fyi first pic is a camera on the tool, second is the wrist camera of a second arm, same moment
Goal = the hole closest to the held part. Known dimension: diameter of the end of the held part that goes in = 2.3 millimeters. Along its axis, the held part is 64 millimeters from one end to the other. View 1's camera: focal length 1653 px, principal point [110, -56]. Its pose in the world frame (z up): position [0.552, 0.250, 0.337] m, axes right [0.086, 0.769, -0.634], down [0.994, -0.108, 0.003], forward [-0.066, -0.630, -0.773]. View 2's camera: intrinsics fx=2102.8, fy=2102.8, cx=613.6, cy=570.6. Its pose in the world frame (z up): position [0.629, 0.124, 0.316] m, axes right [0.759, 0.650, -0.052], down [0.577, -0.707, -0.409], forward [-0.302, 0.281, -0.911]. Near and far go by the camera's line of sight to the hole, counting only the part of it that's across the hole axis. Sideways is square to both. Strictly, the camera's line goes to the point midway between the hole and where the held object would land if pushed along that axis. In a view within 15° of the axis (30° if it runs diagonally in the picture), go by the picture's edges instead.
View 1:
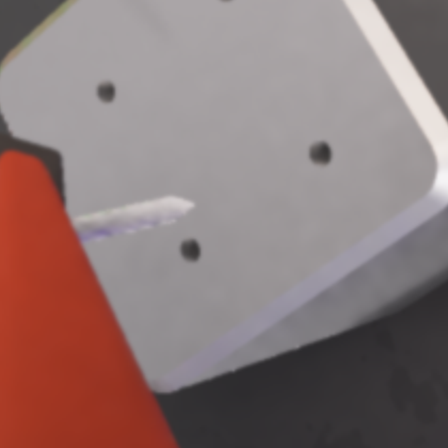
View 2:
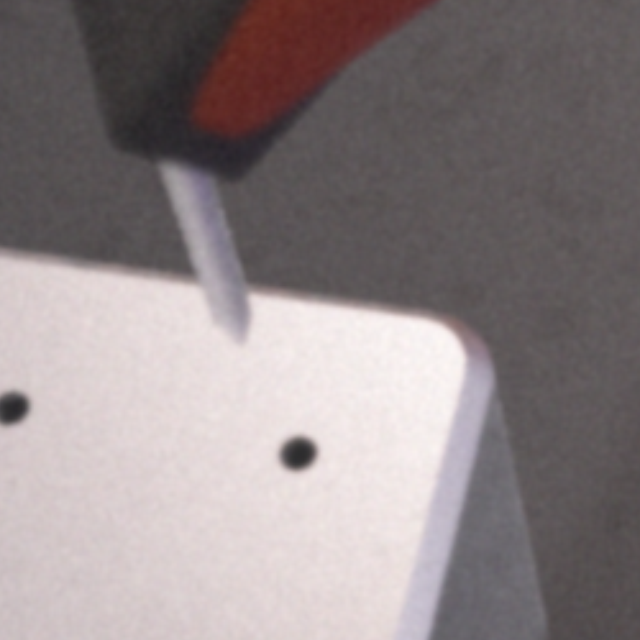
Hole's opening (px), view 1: [320, 153]
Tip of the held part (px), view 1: [192, 204]
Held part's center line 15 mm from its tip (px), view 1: [97, 226]
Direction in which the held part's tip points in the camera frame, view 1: [0.60, -0.01, 0.80]
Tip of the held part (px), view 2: [243, 346]
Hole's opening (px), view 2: [298, 453]
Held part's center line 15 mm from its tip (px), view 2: [192, 193]
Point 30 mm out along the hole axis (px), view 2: [195, 202]
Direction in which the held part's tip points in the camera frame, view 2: [0.02, 0.44, 0.90]
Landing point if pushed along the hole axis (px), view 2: [306, 497]
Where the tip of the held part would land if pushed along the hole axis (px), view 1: [306, 180]
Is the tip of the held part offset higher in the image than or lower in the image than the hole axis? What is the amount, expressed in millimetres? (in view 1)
Lower, 2.4 mm
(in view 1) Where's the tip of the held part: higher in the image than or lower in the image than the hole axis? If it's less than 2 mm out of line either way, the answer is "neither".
Lower
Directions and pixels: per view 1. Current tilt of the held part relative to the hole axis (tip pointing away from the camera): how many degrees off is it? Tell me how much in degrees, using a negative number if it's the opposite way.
+2.5
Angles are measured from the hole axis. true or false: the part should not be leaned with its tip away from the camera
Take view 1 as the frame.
true
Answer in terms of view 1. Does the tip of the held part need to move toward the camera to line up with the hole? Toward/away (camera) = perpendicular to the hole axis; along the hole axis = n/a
Yes
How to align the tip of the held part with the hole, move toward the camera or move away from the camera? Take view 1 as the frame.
Toward
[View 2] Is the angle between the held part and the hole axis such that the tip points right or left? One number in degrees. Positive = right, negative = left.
-2.5
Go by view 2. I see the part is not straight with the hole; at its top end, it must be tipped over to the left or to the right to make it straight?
It must be tipped to the left.
